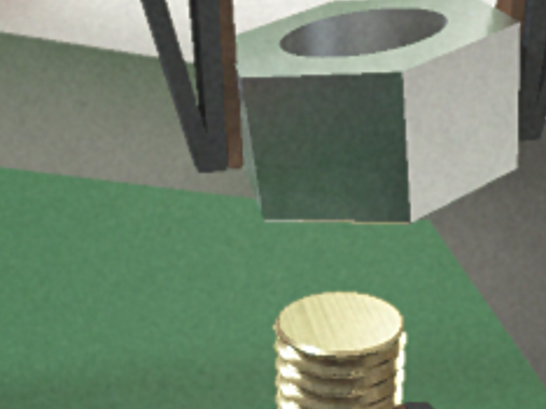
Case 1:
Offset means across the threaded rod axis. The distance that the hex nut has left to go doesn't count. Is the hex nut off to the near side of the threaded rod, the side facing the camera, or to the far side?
near

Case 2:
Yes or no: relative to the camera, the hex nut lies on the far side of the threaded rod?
No

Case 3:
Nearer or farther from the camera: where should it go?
farther

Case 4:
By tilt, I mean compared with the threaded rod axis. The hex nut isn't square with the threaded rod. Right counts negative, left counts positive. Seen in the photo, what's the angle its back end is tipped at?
7°

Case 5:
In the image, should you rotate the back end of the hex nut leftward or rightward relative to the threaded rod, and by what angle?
Rightward, 7°

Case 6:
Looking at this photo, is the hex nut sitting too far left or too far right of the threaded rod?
It's sitting too far right.

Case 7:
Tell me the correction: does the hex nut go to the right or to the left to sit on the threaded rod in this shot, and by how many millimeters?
To the left, 4.0 millimeters

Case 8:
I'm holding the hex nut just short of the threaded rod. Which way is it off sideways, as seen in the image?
Right.

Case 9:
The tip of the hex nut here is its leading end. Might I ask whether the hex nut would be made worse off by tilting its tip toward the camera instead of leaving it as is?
No
